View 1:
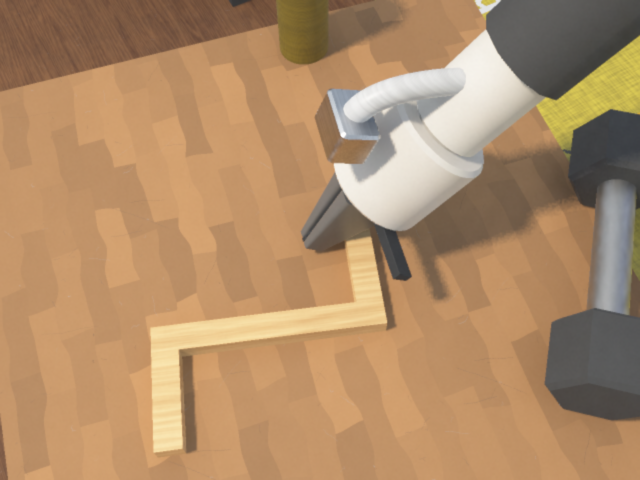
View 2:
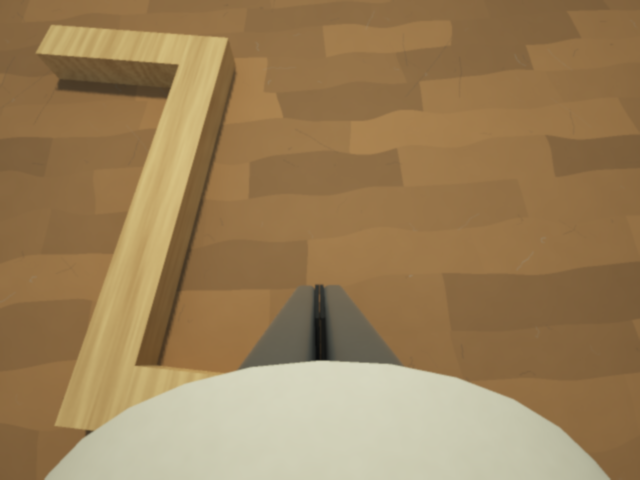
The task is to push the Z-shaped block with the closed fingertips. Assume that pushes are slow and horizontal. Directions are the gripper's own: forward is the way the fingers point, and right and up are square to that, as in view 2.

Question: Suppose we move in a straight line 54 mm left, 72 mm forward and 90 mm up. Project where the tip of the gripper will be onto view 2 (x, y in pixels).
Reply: (191, 41)

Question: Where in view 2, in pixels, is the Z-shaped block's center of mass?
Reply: (169, 197)

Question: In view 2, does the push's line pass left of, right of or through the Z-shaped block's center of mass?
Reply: Right of it

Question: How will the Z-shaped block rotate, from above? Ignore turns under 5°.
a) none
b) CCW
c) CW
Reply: b

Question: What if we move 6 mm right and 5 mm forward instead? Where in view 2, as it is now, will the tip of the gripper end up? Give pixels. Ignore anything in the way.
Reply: (339, 297)

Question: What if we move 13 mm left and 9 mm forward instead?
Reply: (280, 293)
